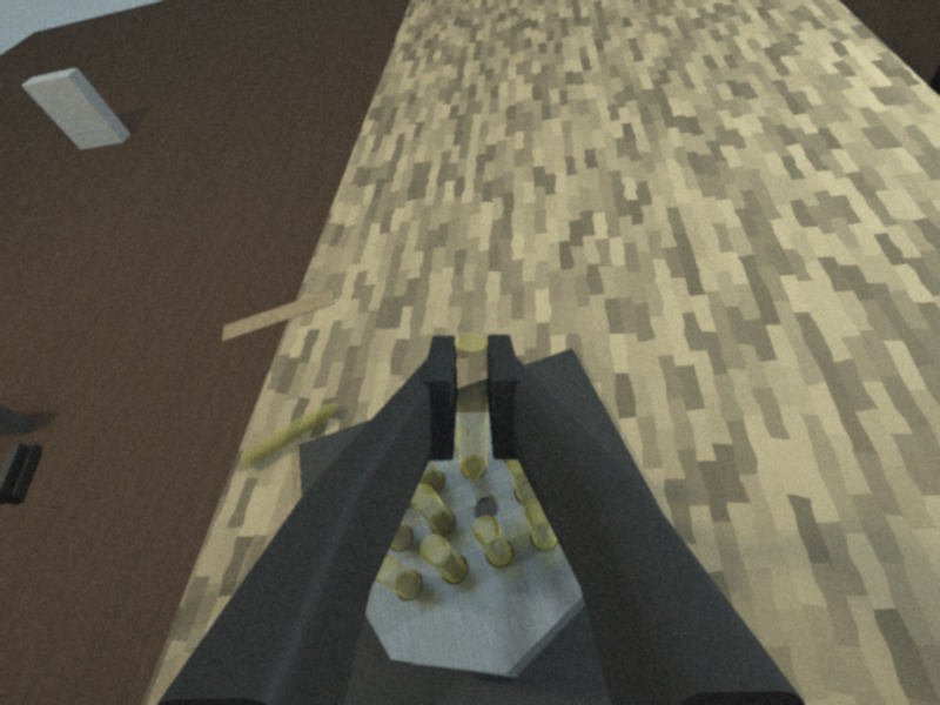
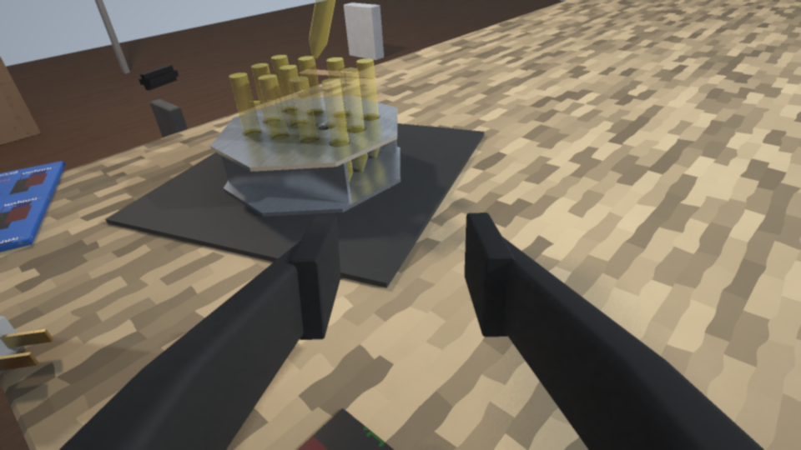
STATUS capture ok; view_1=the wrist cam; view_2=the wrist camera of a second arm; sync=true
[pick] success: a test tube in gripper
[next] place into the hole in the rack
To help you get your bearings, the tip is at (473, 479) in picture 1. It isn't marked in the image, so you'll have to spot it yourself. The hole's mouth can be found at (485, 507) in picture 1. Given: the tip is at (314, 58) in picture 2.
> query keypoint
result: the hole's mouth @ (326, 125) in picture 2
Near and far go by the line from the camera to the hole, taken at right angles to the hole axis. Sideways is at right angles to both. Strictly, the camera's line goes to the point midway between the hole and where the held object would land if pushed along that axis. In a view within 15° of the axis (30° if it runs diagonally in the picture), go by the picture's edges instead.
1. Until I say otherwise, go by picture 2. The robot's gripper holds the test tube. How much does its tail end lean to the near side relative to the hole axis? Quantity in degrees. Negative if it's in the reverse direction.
-4.5
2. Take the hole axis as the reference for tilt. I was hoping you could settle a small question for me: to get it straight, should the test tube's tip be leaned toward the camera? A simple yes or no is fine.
No
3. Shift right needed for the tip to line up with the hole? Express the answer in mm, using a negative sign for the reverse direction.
0.7
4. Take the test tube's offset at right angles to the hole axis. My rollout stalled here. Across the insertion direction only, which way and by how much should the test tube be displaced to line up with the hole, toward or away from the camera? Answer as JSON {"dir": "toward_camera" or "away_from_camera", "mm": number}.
{"dir": "away_from_camera", "mm": 4.1}
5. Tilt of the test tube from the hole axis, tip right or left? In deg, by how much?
20.3° left
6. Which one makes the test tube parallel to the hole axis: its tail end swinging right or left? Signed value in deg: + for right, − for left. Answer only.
-20.3
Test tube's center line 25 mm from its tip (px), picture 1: (472, 434)
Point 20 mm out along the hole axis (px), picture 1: (477, 492)
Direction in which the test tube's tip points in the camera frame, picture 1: [0.02, 0.81, 0.58]
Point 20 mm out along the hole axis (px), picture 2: (321, 95)
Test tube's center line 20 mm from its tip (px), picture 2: (321, 22)
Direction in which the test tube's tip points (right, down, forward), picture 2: [-0.27, 0.86, 0.42]
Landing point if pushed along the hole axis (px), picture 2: (325, 128)
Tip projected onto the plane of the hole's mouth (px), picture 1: (491, 513)
